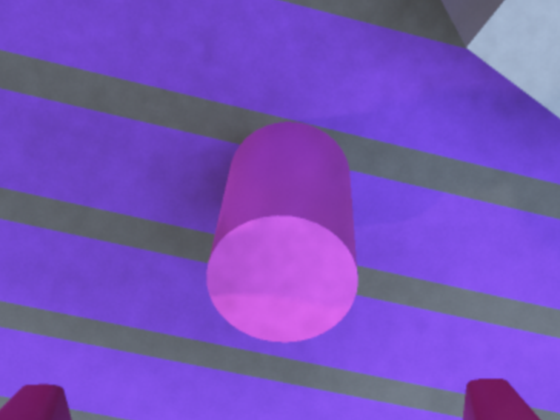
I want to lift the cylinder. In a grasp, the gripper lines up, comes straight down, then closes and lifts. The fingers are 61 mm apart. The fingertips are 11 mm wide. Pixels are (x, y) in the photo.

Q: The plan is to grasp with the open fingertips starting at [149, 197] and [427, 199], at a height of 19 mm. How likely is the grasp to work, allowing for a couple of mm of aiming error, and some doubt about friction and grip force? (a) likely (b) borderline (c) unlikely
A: a
